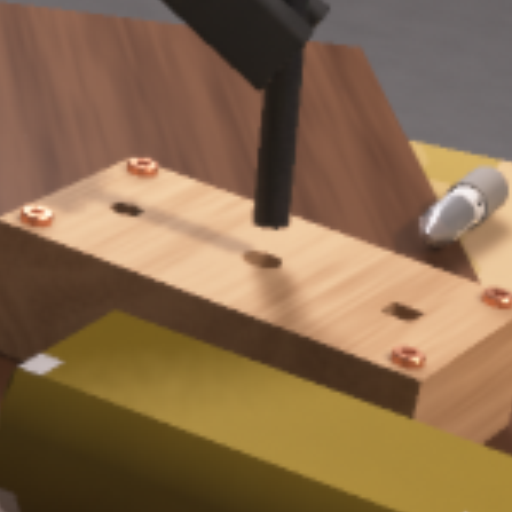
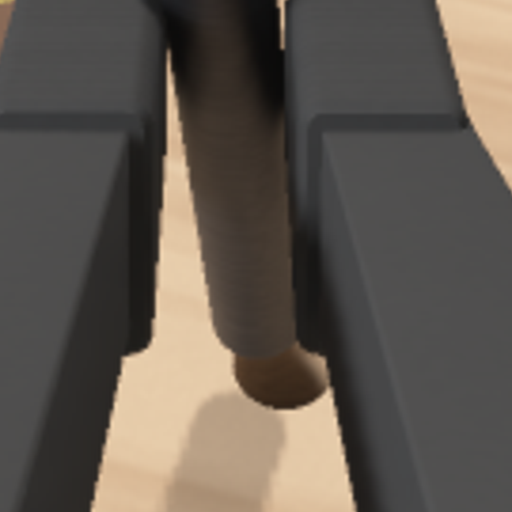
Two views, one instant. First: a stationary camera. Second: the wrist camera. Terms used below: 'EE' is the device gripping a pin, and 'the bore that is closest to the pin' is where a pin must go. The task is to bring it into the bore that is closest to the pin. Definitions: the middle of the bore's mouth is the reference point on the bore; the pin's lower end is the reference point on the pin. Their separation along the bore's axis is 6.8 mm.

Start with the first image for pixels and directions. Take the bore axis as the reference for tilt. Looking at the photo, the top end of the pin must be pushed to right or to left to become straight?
right

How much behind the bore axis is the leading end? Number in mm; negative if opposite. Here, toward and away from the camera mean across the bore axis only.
+2

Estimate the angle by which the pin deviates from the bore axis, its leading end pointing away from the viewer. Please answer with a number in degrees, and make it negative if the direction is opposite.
-4.8

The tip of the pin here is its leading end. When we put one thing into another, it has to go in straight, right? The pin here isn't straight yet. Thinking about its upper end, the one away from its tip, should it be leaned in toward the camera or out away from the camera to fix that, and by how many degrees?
In toward the camera, 4.8 degrees.
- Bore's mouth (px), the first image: (261, 259)
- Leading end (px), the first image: (270, 223)
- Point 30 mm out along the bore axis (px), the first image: (290, 114)
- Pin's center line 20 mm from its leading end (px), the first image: (279, 123)
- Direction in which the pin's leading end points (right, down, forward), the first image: [-0.09, 0.99, 0.14]
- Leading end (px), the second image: (258, 313)
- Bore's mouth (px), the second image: (284, 362)
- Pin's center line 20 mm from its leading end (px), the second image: (242, 184)
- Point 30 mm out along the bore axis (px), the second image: (293, 129)
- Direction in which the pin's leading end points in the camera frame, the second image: [0.05, 0.65, 0.76]
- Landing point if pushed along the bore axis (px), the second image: (257, 361)
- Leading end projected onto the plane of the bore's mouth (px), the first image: (264, 256)
